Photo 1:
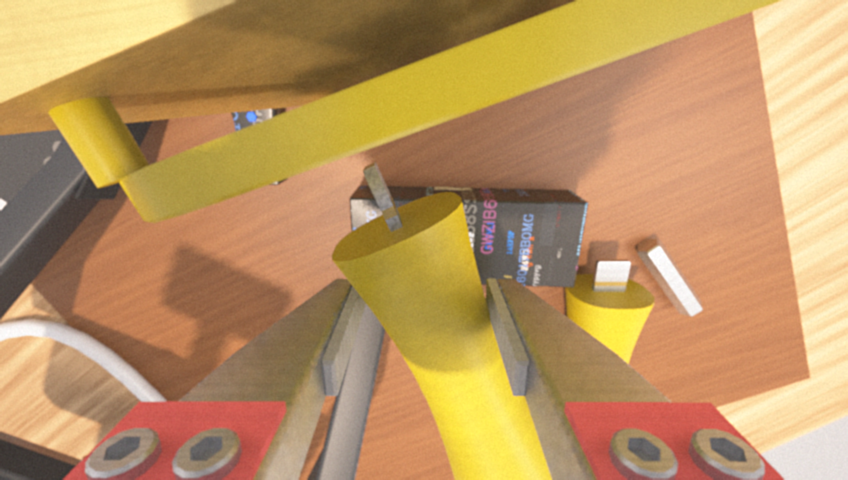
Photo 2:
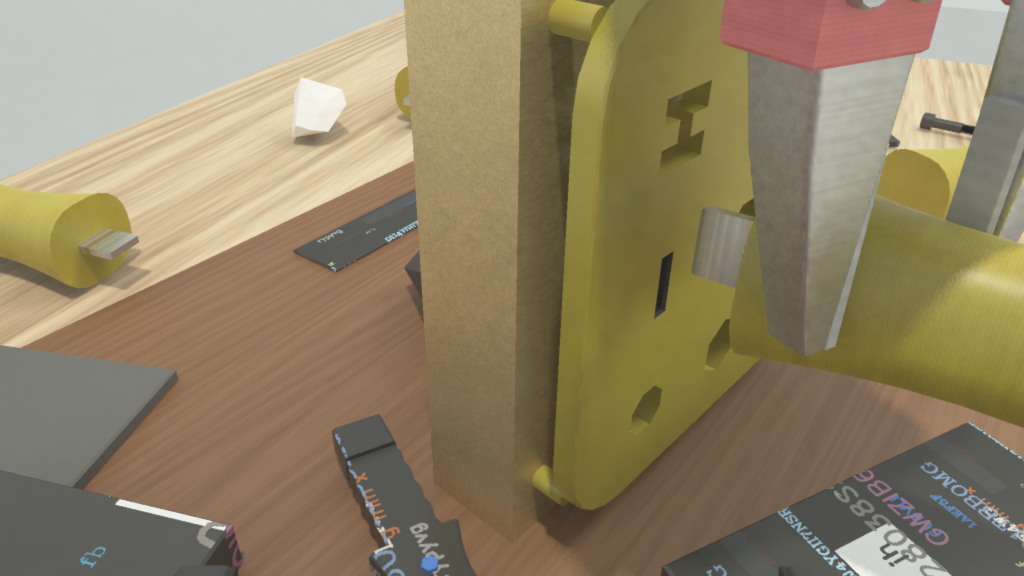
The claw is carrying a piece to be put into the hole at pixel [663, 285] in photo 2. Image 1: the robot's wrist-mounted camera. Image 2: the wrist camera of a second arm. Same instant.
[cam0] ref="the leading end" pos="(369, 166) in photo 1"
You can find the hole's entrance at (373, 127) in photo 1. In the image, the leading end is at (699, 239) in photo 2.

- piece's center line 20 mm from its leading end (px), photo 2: (817, 274)
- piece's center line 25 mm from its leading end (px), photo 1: (419, 273)
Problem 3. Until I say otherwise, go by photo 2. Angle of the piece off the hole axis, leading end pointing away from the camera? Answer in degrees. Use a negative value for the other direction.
-2
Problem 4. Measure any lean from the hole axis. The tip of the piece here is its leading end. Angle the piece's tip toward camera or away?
away
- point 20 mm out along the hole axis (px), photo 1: (404, 208)
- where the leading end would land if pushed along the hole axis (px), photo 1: (357, 135)
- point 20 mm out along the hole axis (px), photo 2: (764, 330)
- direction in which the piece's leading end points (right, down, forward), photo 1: [-0.39, -0.88, -0.27]
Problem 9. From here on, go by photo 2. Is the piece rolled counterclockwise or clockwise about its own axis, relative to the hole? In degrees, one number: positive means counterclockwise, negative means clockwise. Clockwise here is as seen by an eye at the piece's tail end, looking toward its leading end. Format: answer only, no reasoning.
-9
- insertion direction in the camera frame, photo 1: [-0.33, -0.89, -0.33]
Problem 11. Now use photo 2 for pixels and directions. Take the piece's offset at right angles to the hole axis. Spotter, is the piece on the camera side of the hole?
Yes
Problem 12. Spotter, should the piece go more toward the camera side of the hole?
No
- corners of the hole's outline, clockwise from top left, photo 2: (663, 260), (671, 254), (663, 309), (655, 315)
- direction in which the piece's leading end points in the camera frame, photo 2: [-0.78, -0.30, 0.55]
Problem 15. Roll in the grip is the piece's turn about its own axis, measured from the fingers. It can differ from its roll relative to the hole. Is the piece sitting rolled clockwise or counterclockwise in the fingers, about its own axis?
clockwise
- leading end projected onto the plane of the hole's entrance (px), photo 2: (667, 227)
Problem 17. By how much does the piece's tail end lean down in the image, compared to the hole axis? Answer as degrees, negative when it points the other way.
-5
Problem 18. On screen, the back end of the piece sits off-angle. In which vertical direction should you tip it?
Down
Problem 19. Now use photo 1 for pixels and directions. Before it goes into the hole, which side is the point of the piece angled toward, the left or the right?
It's angled toward the left.
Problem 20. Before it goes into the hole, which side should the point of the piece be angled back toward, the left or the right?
It should be angled back toward the right.
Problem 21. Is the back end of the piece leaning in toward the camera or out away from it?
toward
